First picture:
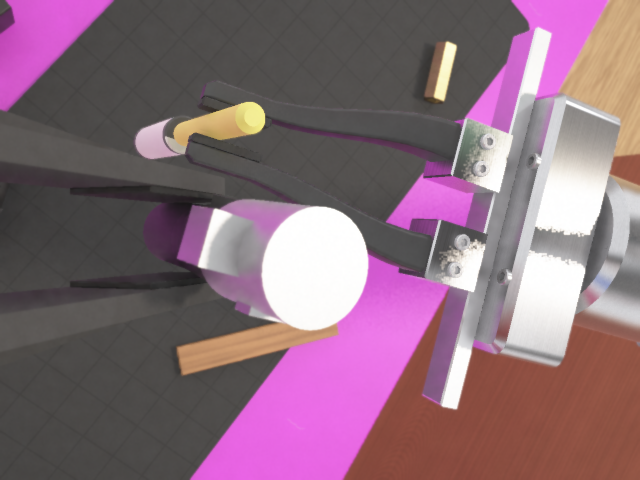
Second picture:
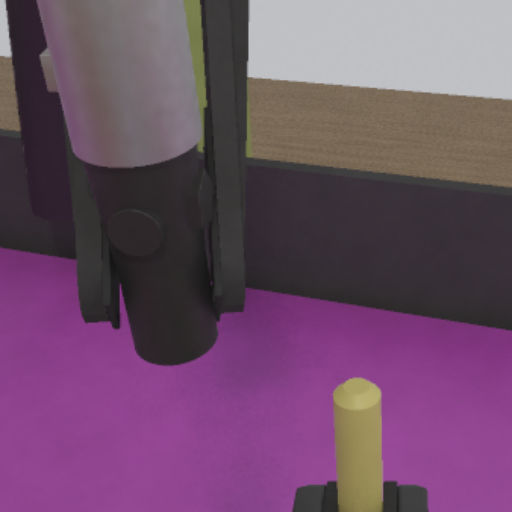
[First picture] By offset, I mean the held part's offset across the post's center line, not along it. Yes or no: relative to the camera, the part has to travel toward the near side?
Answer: No
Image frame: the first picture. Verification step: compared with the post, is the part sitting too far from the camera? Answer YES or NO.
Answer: NO
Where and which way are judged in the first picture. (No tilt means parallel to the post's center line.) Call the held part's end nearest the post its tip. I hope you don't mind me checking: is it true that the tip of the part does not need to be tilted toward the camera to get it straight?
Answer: Yes
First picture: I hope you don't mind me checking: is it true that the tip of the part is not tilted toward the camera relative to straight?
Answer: No
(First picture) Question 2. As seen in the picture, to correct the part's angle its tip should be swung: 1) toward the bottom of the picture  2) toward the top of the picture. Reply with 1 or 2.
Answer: 1
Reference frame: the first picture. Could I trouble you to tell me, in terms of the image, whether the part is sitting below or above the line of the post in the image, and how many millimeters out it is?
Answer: Below, 23.4 mm
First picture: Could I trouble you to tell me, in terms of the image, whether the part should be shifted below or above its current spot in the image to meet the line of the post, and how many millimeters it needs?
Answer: Above, 23.4 mm
